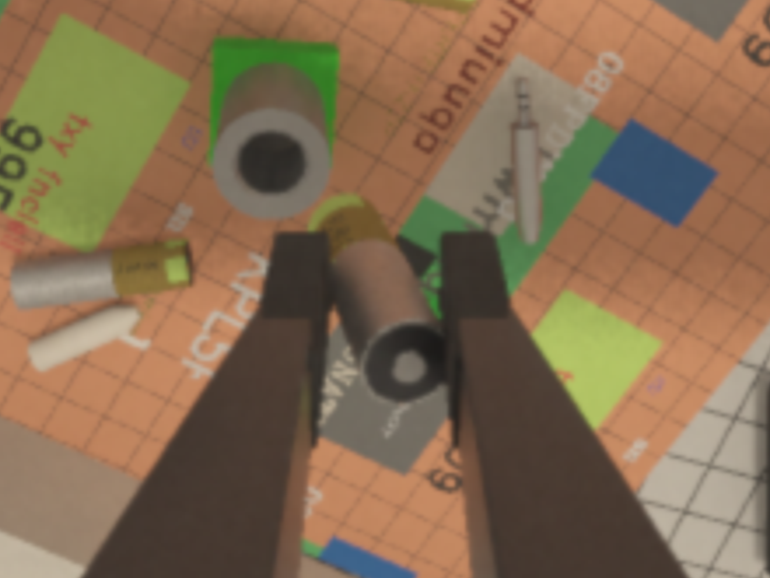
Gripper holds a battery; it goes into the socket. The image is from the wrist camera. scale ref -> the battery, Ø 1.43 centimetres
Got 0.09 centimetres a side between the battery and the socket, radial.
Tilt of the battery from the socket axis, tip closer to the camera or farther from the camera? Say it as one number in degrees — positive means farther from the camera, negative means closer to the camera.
0
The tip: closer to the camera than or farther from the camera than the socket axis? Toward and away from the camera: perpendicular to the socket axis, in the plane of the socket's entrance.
Closer
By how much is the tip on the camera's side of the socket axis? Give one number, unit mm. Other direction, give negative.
+6.1
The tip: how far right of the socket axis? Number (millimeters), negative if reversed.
+14.6
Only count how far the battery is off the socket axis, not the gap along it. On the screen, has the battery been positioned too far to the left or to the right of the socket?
It has been positioned too far to the right.
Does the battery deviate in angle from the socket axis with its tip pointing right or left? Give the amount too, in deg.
Left, 7°
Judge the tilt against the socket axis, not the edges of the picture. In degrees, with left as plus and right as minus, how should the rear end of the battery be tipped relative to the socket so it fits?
+7°
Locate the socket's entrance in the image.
(271, 165)
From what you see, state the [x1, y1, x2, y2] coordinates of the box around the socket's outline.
[237, 133, 305, 196]
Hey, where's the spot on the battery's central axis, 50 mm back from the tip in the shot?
(407, 364)
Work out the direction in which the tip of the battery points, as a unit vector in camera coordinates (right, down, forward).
[-0.22, -0.33, 0.92]
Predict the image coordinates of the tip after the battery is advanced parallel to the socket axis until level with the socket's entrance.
(332, 138)
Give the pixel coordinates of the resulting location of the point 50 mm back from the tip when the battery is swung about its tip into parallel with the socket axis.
(363, 369)
